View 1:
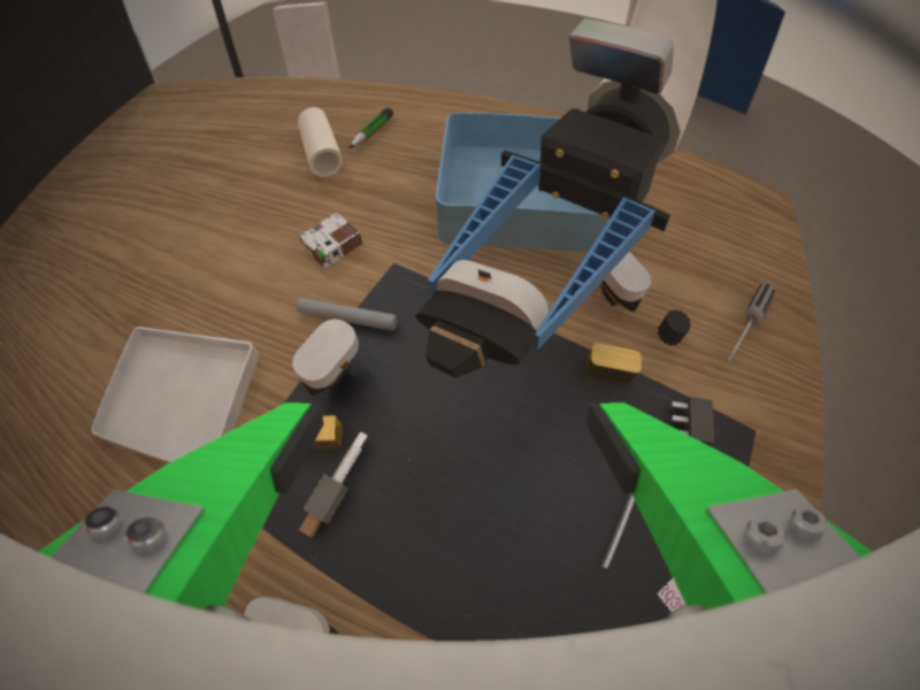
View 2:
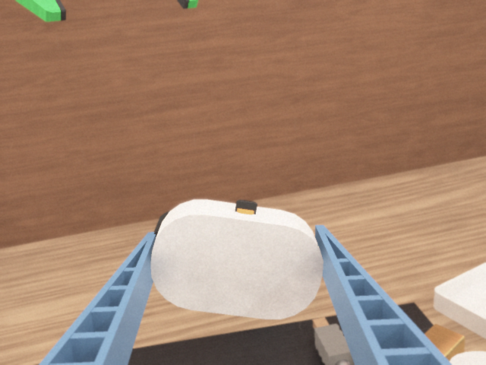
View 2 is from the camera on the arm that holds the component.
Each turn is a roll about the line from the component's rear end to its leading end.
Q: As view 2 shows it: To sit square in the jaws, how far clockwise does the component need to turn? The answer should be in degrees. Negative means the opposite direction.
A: -11
